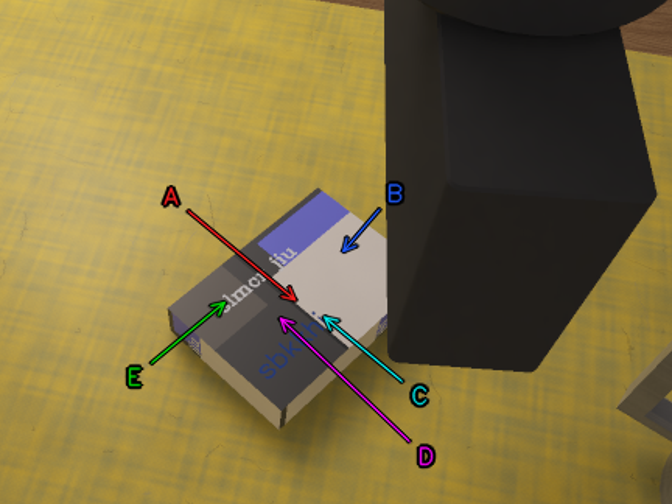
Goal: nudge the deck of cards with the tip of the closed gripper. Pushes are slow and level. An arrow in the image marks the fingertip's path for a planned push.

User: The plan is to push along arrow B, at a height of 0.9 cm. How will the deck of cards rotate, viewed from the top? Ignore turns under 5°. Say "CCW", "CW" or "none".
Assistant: none
